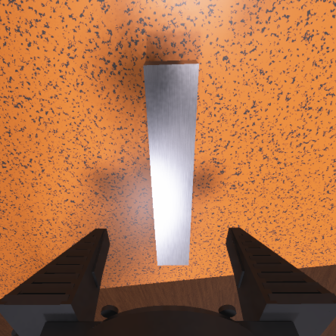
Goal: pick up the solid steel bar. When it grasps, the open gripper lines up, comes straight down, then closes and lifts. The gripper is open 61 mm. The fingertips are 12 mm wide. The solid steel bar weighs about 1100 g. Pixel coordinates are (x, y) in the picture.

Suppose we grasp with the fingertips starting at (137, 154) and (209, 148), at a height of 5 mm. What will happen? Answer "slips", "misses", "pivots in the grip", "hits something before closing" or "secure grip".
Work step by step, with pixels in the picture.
Way in: clear.
The fingers overlap it by 14 mm from their tips.
Width at the pads: 36 mm
Once gripped, the pads press on it about 5° from head-on.
Weight: about 1100 g
Center of mass: (172, 186), 34 mm horizontally from the middle of where it's gripped
That's more twist than the pads can resist.
Answer: pivots in the grip
